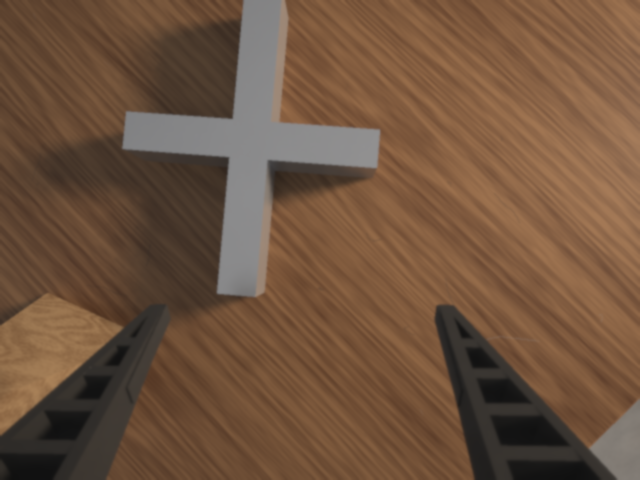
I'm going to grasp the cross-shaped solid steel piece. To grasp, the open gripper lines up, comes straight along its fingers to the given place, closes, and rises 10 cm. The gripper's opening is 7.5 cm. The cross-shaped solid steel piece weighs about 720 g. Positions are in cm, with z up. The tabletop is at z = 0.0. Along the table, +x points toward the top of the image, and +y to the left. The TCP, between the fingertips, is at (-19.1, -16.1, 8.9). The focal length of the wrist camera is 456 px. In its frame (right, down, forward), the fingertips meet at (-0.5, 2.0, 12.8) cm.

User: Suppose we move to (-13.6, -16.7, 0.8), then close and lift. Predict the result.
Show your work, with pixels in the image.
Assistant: Open fingertips: (245, 173) and (408, 171)
Their height above the table: 0.8 cm
Way in: a finger hits the cross-shaped solid steel piece at (230, 199).
Answer: A finger hits the cross-shaped solid steel piece on the way in.

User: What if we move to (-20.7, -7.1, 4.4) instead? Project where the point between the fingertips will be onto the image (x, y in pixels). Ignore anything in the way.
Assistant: (74, 341)

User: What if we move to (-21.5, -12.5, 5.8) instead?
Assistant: (204, 372)

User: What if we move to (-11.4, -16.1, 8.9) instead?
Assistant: (301, 45)

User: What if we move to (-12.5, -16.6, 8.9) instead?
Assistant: (316, 82)

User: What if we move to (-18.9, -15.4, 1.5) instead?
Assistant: (297, 287)

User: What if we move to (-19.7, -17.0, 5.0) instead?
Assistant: (332, 318)

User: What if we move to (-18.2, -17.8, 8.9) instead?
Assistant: (361, 281)
